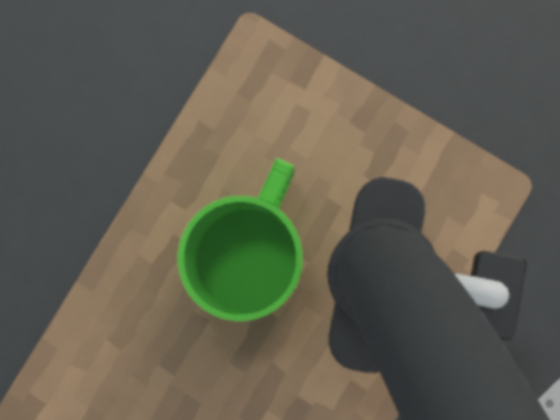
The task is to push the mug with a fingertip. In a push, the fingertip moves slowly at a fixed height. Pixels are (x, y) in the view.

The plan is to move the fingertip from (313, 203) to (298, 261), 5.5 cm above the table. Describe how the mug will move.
It slides, and turns clockwise by about 30° (seen from above).
